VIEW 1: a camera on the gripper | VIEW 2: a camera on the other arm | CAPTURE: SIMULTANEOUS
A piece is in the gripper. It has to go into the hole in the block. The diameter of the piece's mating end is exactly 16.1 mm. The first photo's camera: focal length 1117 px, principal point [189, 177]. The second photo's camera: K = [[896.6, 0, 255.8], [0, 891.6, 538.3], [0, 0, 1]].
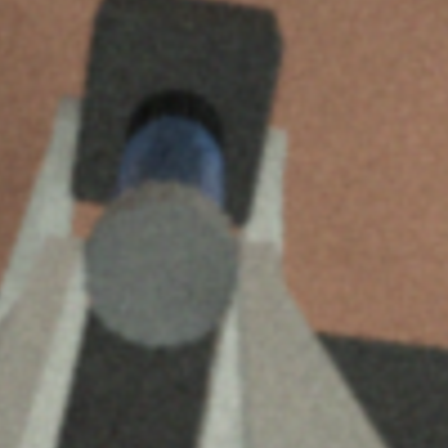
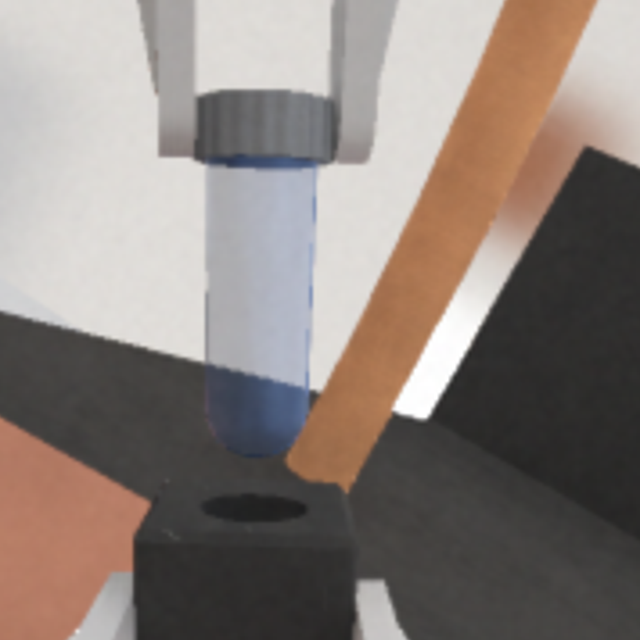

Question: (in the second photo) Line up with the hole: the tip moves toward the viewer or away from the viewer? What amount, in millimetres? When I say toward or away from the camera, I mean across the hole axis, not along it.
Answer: 0.3 mm away
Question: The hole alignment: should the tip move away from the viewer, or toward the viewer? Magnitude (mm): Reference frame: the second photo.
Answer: 0.3 mm away
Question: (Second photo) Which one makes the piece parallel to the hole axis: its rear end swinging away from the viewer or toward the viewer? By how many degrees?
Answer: 0°
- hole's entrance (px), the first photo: [175, 137]
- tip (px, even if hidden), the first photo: [173, 153]
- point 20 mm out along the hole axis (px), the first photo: [171, 172]
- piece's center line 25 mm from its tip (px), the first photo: [168, 203]
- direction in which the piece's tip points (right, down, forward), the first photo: [0.02, -0.32, 0.95]
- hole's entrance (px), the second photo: [253, 507]
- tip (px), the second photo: [255, 456]
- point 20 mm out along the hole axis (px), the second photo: [256, 384]
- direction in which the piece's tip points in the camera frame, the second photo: [-0.02, 0.95, 0.30]
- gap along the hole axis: 8.6 mm
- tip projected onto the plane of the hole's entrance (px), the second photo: [253, 508]
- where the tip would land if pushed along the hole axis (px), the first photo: [175, 138]
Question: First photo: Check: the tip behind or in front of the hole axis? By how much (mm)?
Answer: 0.3 mm behind
